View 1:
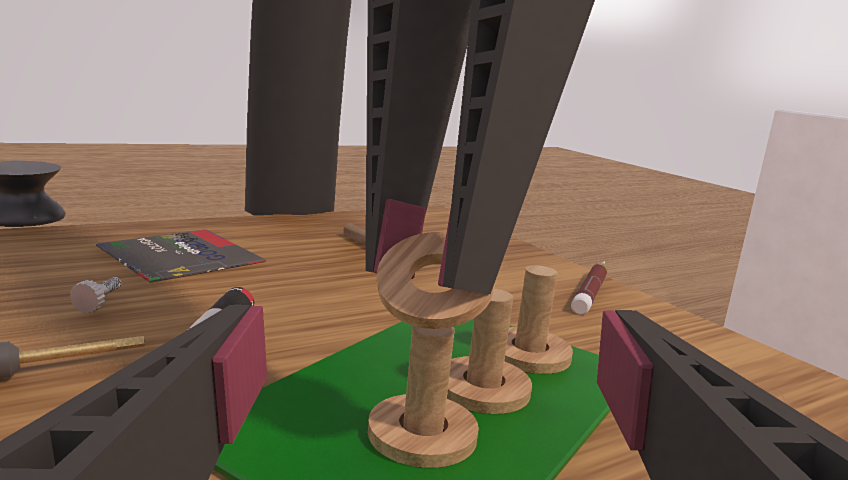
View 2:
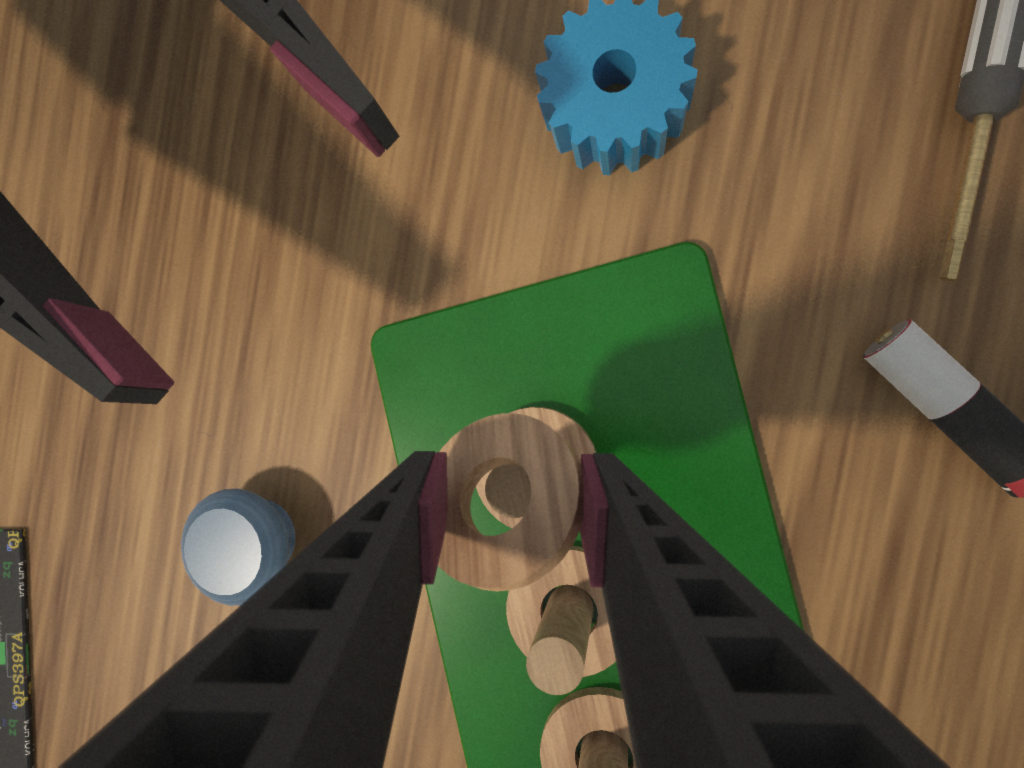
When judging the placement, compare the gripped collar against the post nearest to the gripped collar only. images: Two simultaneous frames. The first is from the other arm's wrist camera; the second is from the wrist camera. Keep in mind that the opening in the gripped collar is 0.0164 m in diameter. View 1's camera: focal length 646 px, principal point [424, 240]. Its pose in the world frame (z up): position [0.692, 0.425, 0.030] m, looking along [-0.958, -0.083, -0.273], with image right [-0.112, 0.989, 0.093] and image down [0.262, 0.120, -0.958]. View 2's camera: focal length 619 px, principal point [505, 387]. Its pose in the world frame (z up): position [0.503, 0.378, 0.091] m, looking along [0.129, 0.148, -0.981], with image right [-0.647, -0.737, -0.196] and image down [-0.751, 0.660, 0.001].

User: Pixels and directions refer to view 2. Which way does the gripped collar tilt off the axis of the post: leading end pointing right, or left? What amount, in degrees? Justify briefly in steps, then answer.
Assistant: Leading end at [504, 501]
10 mm back along its center line: [482, 488]
If it were straight, that would be at [494, 510]
The difference has a component of 13.0 px left
At about 4.95 px/mm, that's 13.0 / 4.95 = 2.6 mm
Its rear end leans asin(2.6 / 10) = 15° that way, so its leading end points right
Answer: 15 degrees right
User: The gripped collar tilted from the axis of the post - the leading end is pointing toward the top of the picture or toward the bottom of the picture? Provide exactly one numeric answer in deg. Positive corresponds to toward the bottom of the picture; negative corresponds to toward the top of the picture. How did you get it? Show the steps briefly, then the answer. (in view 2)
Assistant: Leading end at [504, 501]
10 mm back along its center line: [482, 488]
If it were straight, that would be at [494, 510]
The difference has a component of 20.7 px toward the top of the picture
At about 5.07 px/mm, that's 20.7 / 5.07 = 4.1 mm
Its rear end leans asin(4.1 / 10) = 24° that way, so its leading end points toward the bottom of the picture
Answer: 24
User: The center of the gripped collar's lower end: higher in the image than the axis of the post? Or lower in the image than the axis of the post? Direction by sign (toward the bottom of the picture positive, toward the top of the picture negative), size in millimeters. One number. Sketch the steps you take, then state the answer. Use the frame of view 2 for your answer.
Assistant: Leading end at [504, 501], post at [512, 489]
Gap along the axis ≈ 14.5 mm
Pushed straight on, it lands at [516, 490]
Its miss has a component of 0.5 px toward the bottom of the picture
Scale that way ≈ 4.26 px/mm
Offset = 0.5 / 4.26 = 0.1 mm
Answer: 0.1
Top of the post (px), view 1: [433, 327]
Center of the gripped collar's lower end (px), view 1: [436, 283]
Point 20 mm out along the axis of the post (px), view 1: [439, 267]
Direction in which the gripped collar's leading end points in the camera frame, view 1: [0.04, 0.72, 0.69]
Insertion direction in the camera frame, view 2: [0.20, 0.00, 0.98]
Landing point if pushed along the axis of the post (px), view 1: [431, 326]
